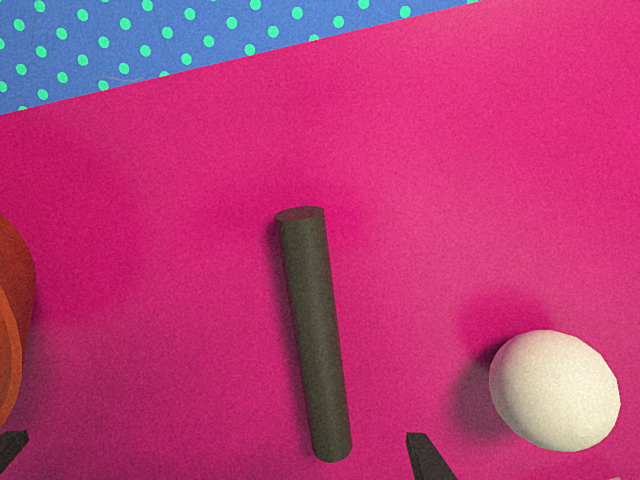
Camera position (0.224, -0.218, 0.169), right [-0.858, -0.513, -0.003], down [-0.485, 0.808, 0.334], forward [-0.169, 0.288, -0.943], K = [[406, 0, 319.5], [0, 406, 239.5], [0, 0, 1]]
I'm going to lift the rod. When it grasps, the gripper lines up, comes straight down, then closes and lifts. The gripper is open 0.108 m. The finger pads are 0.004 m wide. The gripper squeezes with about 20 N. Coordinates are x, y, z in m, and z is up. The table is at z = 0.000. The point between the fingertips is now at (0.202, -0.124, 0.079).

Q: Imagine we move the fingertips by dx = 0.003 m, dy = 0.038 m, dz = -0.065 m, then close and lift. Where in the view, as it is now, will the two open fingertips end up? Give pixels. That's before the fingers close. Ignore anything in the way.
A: (92, 377) and (326, 379)

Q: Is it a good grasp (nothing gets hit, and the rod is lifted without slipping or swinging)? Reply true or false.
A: false
